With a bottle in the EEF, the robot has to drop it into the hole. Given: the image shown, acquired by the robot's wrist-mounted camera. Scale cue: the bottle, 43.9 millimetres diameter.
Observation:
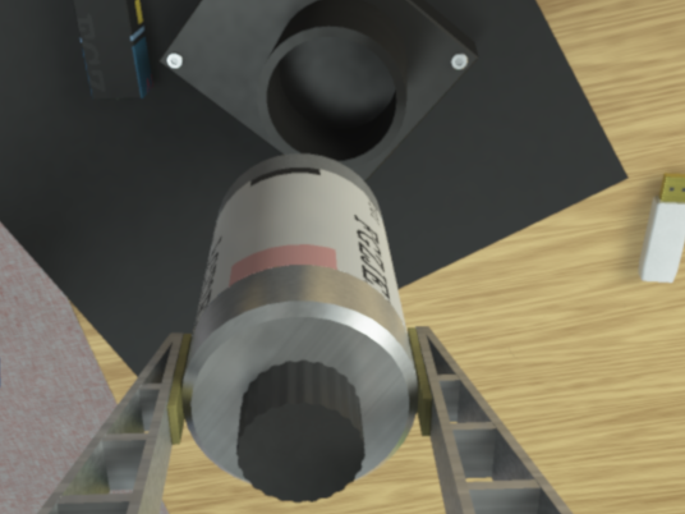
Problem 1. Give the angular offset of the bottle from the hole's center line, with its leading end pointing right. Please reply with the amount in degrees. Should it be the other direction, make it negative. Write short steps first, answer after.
Leading end at [299, 227]
50 mm back along its center line: [300, 330]
If it were straight, that would be at [271, 337]
The difference has a component of 25.6 px right
At about 4.69 px/mm, that's 25.6 / 4.69 = 5.5 mm
Its tail end leans asin(5.5 / 50) = 6° that way, so its leading end points left
Answer: -6
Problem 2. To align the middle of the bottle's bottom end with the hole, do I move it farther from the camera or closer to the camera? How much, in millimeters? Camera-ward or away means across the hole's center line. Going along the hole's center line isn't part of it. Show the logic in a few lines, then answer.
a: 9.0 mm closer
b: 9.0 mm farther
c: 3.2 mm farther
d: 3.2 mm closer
Leading end at [299, 227], hole at [331, 101]
Gap along the axis ≈ 76.8 mm
Pushed straight in, it lands at [326, 125]
Its miss has a component of 24.3 px farther from the camera
Scale that way ≈ 2.71 px/mm
Offset = 24.3 / 2.71 = 9.0 mm
Answer: a
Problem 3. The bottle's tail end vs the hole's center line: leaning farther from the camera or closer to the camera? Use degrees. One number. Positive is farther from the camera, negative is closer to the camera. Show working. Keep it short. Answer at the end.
If it were straight, the bottle would be seen about 29° from end-on
It's seen about 26° from end-on
Its tail end leans 29 - 26 = 3° closer to the camera, so its leading end points farther from the camera
Answer: -3
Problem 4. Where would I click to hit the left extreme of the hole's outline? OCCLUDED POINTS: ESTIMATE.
[267, 85]
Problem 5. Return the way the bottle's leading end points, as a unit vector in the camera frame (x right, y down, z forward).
[-0.03, -0.43, 0.90]
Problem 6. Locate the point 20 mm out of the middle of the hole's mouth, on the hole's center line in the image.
[325, 122]
